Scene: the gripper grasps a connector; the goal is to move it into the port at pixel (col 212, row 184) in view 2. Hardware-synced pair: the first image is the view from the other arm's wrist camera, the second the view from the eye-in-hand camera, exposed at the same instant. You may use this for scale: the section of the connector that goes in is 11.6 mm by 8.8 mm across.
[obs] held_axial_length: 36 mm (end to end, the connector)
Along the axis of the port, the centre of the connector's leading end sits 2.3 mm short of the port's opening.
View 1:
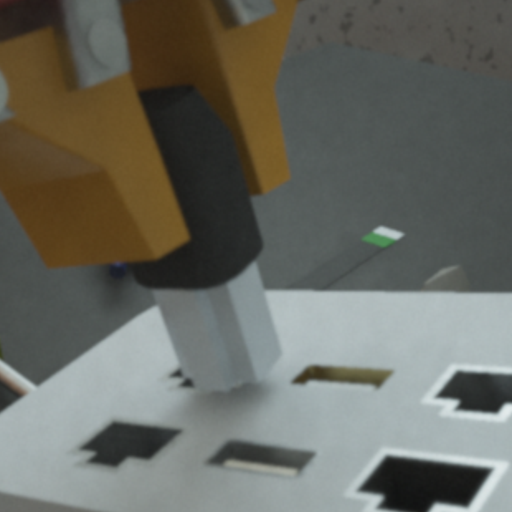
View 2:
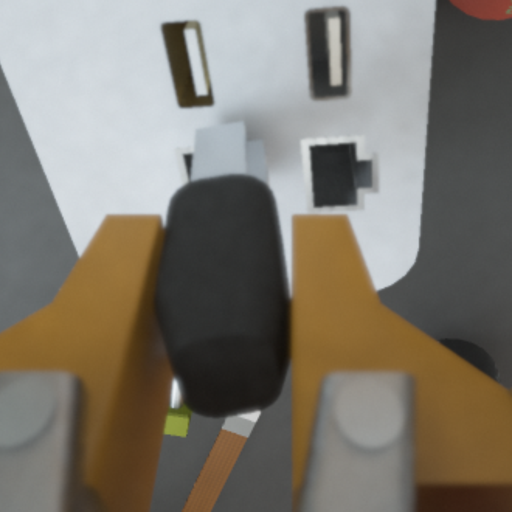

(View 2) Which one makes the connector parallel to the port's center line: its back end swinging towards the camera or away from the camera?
Away

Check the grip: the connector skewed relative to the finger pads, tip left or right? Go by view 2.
Left

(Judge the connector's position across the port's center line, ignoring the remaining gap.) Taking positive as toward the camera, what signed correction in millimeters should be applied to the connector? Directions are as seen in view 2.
-6.8 mm

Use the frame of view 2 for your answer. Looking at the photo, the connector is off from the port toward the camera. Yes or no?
Yes

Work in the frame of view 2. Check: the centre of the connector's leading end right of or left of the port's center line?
Right

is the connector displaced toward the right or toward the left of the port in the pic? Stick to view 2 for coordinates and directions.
toward the right

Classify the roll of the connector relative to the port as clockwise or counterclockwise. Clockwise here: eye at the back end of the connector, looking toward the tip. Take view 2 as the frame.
Counterclockwise

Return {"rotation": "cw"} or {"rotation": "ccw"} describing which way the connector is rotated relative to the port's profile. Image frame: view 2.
{"rotation": "ccw"}

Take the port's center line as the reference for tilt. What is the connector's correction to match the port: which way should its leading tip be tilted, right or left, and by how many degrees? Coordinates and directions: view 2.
Right, 5 degrees

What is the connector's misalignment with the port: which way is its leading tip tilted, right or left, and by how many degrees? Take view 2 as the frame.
Left, 5 degrees
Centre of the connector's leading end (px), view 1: [233, 367]
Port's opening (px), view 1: [216, 367]
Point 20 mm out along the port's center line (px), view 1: [176, 229]
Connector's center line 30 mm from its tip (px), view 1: [161, 148]
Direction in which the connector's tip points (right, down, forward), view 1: [0.26, 0.81, 0.52]
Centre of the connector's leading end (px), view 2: [227, 159]
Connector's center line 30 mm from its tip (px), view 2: [227, 327]
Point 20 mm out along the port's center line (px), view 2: [192, 284]
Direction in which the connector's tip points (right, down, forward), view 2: [-0.09, -0.51, 0.86]
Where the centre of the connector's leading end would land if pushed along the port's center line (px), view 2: [228, 149]
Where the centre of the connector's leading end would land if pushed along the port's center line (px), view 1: [237, 383]

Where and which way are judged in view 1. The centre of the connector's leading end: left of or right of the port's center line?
Right

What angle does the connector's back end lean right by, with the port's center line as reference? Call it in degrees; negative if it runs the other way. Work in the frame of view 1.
-2
